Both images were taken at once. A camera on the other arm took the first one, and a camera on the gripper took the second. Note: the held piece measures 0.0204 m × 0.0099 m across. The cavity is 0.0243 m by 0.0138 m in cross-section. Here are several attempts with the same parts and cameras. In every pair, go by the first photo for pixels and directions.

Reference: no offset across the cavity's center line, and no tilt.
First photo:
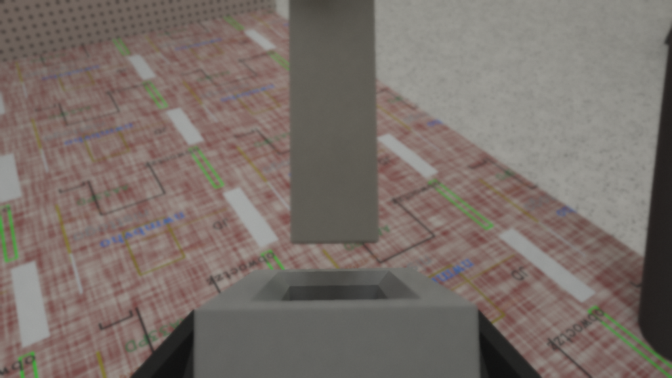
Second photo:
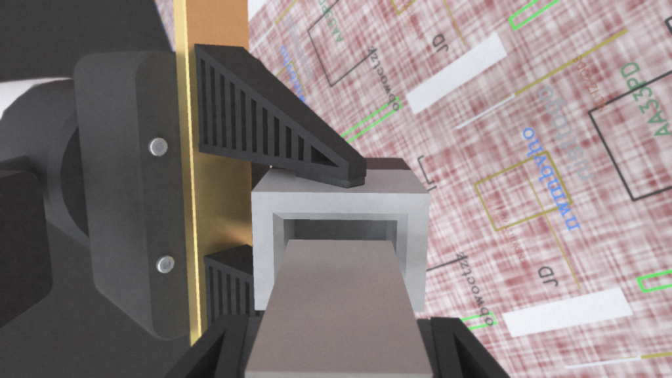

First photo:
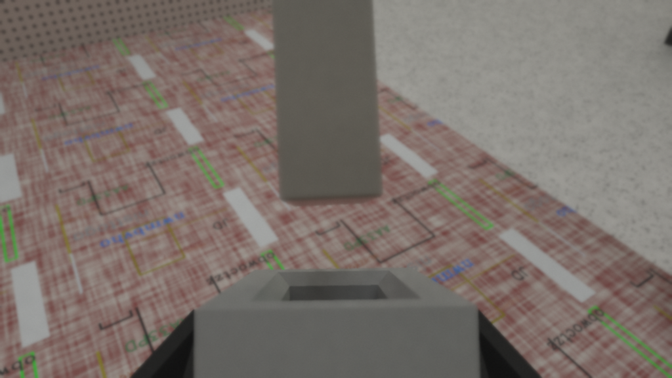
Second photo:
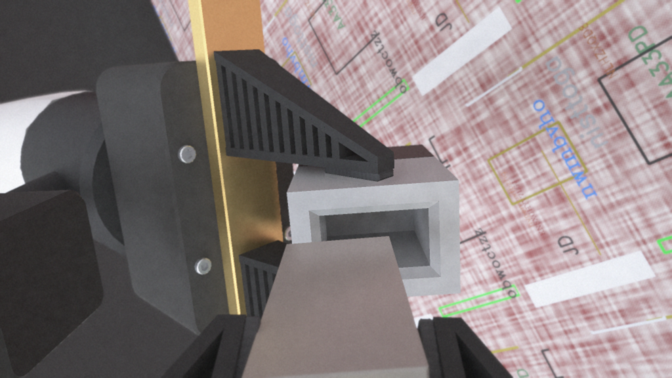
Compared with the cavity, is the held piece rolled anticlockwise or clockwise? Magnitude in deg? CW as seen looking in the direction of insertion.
1° anticlockwise
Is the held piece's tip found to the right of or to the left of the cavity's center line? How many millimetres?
0.4 mm left
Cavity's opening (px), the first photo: (334, 282)
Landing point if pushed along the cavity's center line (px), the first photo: (331, 291)
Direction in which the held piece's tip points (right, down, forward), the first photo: [0.05, 1.00, -0.06]

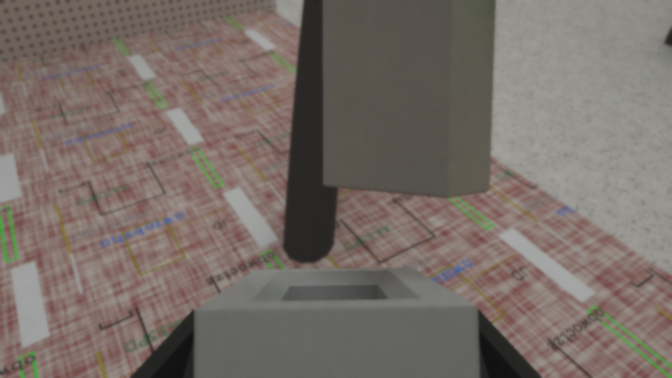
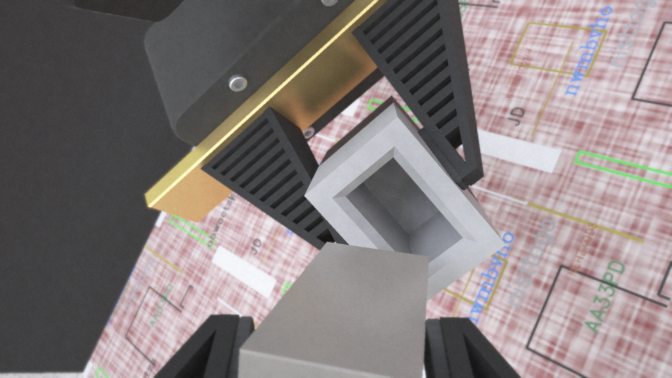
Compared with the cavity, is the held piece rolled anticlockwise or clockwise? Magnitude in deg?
44° anticlockwise
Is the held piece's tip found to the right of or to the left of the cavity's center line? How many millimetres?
9.2 mm right
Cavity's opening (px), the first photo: (334, 282)
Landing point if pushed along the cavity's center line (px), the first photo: (403, 280)
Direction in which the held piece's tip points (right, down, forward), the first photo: [0.00, 0.99, 0.10]

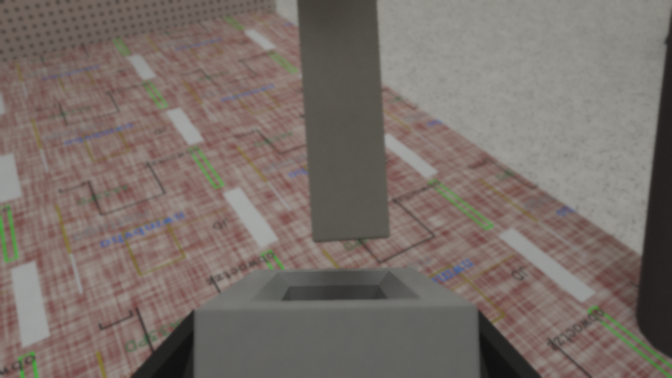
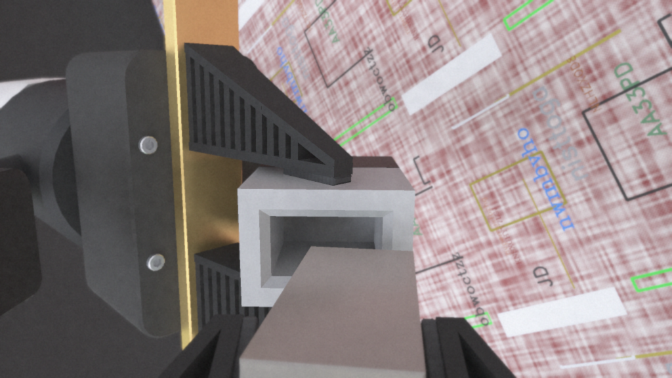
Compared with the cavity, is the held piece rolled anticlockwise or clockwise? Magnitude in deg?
0°
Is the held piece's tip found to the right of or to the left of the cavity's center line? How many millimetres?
2.0 mm right
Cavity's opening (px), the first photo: (334, 282)
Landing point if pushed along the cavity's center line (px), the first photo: (348, 275)
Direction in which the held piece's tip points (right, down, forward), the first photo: [0.06, 1.00, 0.05]

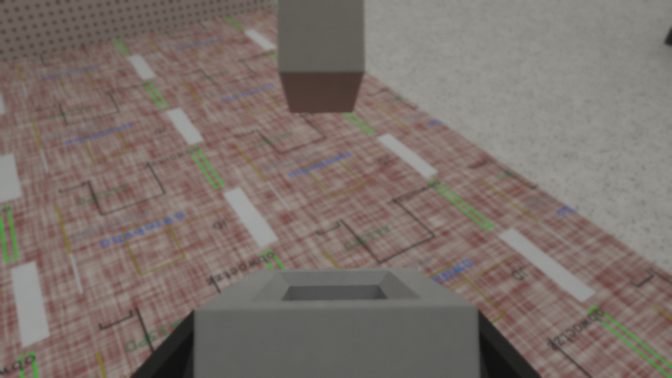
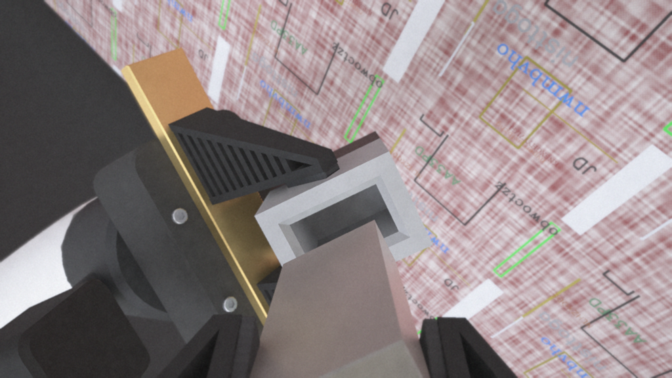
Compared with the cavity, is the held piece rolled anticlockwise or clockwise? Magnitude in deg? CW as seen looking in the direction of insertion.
1° anticlockwise
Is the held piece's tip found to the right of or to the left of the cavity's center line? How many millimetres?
1.4 mm left
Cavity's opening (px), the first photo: (334, 282)
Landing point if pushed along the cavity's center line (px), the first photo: (323, 283)
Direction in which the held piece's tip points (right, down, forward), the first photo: [0.01, 1.00, -0.06]
